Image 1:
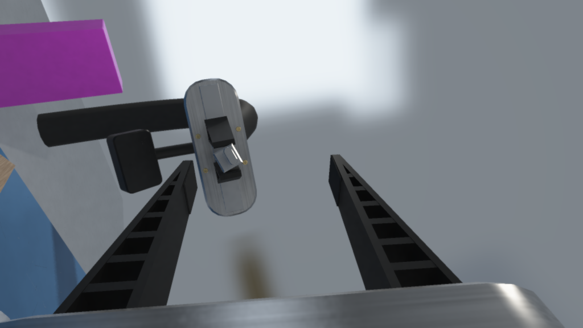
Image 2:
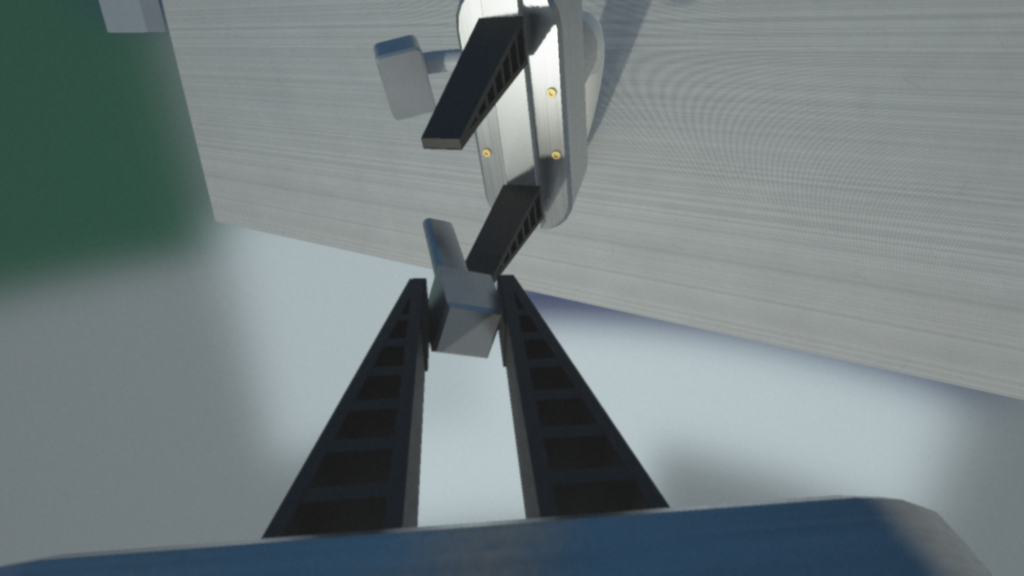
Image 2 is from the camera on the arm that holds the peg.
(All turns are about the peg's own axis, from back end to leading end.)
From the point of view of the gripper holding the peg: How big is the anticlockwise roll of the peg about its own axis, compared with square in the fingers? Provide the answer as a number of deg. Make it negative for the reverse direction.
-18
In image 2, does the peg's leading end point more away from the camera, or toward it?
away
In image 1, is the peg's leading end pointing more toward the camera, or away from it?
toward
